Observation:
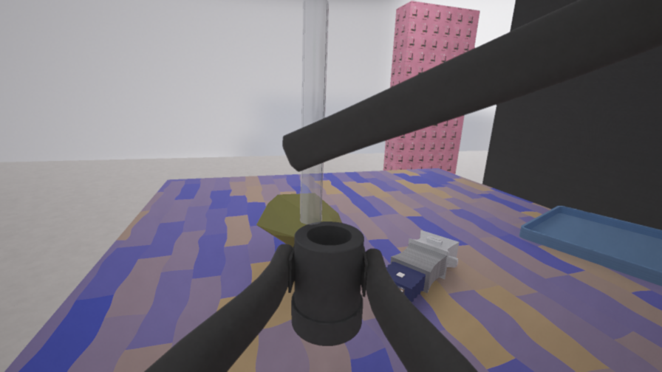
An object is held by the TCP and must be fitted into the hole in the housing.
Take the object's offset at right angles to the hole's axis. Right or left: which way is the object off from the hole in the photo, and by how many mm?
Left, 8 mm

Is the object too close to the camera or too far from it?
Too far

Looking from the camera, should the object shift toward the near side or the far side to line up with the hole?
Near side
